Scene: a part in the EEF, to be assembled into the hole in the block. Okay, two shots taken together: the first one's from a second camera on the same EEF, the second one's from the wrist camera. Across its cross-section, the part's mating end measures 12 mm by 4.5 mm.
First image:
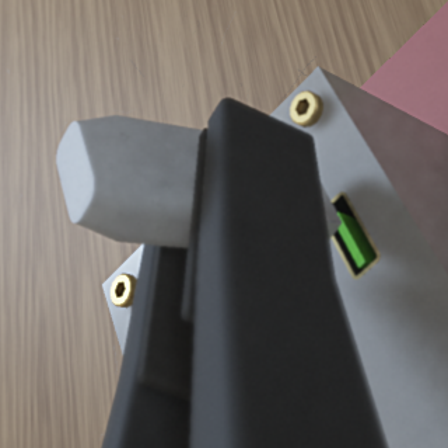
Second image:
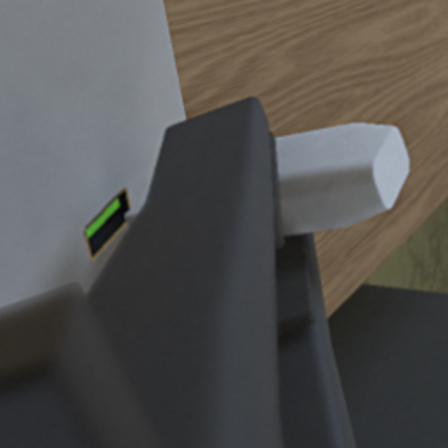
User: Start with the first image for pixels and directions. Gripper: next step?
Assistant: Swing the part's back end 10 degrees toward the top of the picture and 10 degrees toward the viewer, pivoting on its tip. Shift the part 3 mm toward the bottom of the picture and 4 mm toward the viewer. Then guide it straight in.
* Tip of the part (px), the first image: (320, 203)
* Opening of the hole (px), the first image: (349, 234)
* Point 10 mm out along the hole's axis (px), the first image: (307, 220)
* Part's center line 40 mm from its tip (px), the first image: (80, 171)
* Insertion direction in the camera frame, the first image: [0.67, 0.35, 0.66]
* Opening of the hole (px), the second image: (108, 223)
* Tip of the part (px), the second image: (146, 208)
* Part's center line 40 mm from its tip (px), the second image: (386, 167)
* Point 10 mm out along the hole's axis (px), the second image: (166, 229)
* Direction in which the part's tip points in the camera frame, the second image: [-0.86, 0.17, 0.48]
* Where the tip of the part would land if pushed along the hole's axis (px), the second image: (125, 206)
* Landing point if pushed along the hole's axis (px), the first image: (335, 208)
